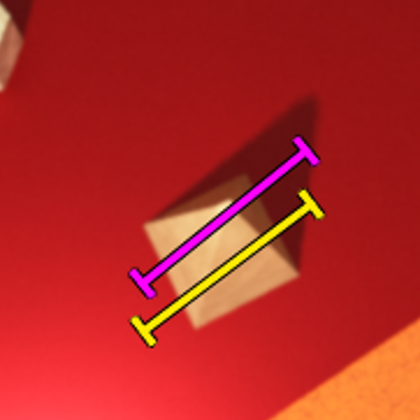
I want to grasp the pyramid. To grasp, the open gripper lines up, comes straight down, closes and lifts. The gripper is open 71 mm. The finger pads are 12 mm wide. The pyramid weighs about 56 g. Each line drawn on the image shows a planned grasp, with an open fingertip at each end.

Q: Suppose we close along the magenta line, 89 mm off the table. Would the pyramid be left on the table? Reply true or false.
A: false
